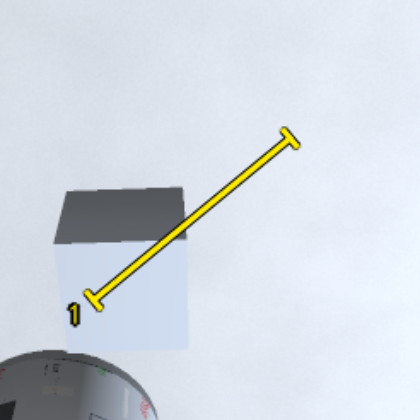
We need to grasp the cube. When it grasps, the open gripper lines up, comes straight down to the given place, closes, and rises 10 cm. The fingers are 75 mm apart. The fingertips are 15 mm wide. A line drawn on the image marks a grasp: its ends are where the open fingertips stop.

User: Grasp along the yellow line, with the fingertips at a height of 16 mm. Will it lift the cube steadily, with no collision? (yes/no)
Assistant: no
